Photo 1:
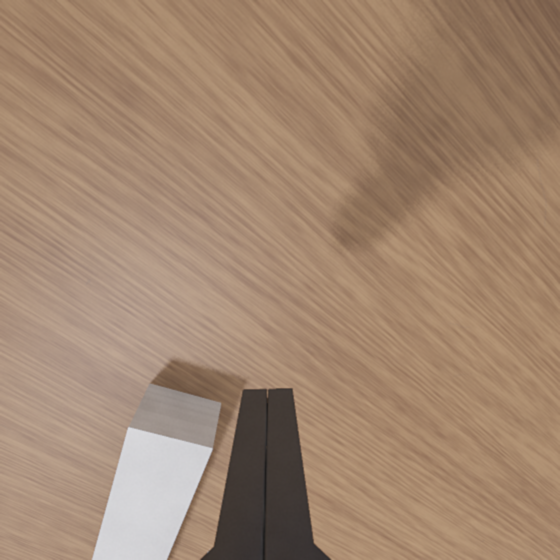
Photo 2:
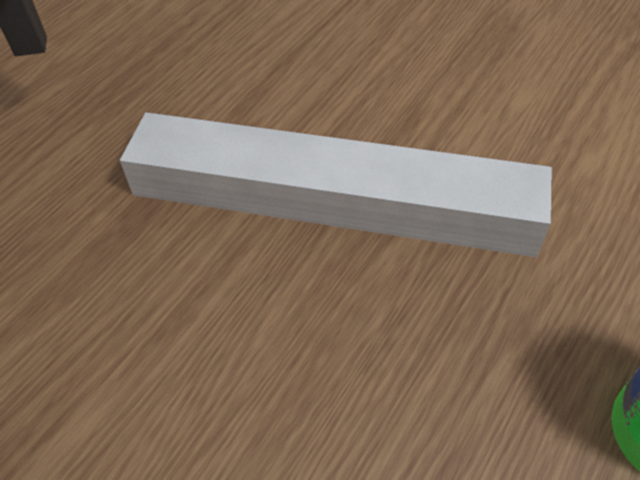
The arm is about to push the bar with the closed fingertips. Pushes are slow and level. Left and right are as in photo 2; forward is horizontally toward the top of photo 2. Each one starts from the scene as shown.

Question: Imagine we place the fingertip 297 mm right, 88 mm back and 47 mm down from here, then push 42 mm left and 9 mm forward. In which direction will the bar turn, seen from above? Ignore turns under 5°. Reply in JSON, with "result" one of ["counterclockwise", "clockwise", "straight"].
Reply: {"result": "straight"}

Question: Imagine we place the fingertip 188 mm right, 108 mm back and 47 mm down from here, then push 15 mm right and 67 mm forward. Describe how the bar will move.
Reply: It slides, and turns counterclockwise by about 25° (seen from above).

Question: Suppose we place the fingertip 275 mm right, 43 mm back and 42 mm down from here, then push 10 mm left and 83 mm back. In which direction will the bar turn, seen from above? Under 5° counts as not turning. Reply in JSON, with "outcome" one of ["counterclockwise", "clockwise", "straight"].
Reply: {"outcome": "clockwise"}

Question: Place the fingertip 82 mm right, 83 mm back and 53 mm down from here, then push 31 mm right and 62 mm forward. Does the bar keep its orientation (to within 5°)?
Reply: No.

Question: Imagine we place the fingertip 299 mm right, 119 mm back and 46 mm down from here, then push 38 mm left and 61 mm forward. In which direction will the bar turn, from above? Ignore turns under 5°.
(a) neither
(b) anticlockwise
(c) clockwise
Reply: b

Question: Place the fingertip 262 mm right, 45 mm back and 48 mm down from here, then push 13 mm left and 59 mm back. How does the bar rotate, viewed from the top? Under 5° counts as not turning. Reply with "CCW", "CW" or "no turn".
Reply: CW

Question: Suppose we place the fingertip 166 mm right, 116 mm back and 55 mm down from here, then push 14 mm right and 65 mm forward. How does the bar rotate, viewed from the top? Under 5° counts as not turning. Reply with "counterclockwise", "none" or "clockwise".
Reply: counterclockwise
